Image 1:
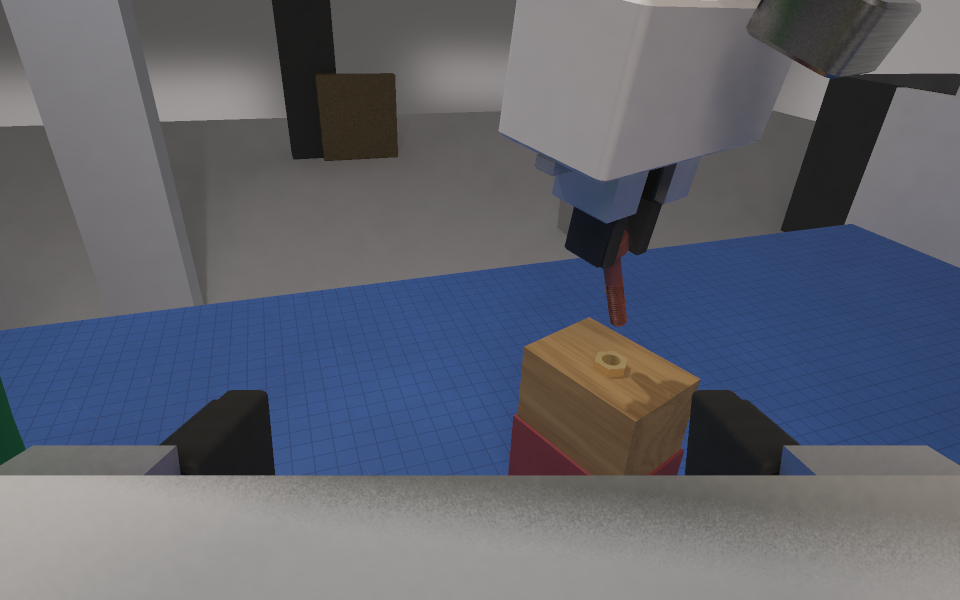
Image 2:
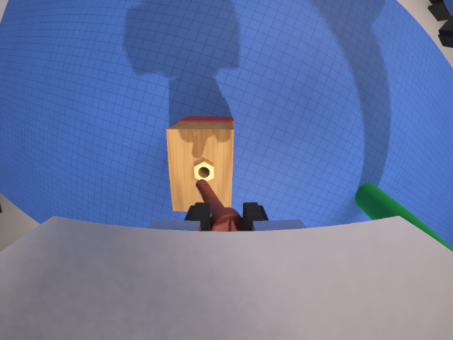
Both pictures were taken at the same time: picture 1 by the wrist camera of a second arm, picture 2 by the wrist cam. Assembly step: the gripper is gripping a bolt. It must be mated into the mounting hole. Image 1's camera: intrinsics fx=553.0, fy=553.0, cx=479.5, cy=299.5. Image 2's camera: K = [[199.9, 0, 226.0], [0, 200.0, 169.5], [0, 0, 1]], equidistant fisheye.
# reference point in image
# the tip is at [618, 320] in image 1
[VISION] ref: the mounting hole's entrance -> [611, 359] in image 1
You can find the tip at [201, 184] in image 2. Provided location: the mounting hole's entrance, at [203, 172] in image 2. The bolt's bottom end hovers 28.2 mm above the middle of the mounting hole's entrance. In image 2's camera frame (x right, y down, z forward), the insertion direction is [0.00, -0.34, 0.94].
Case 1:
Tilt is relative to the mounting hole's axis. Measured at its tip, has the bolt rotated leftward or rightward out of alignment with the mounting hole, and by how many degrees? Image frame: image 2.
Leftward, 19.9°
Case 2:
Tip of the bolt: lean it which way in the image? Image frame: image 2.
Right
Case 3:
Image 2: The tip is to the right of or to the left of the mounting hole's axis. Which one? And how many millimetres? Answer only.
0.7 mm right
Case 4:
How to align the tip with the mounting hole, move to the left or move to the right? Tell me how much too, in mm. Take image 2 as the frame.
0.7 mm left
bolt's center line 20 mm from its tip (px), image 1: [615, 295]
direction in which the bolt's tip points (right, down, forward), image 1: [0.24, 0.72, 0.65]
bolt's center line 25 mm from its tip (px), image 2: [210, 198]
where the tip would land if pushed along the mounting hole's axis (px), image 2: [204, 172]
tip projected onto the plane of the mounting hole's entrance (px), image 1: [610, 360]
